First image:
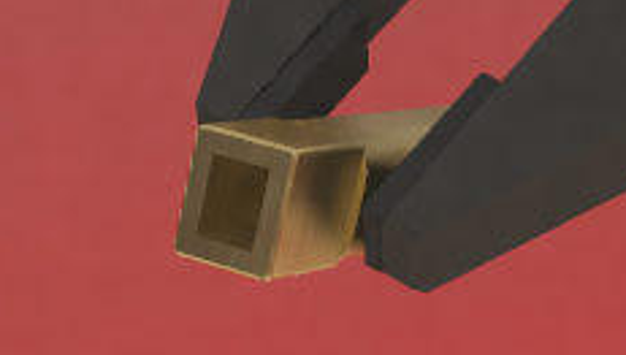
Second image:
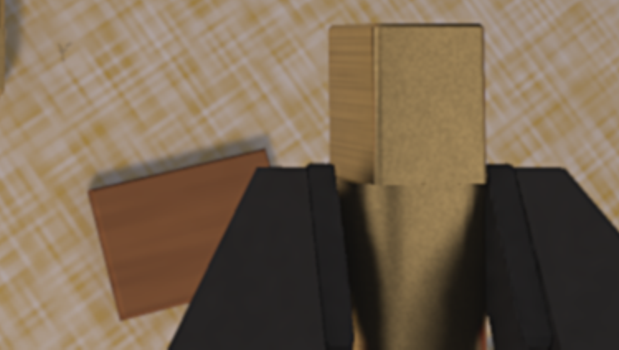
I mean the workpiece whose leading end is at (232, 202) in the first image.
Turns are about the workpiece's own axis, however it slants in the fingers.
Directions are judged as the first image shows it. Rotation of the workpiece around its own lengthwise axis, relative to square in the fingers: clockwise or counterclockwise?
Counterclockwise
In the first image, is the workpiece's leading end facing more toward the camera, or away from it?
Toward
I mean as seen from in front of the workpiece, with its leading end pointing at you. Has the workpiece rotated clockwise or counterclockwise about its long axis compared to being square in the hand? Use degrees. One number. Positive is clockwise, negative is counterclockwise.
-13
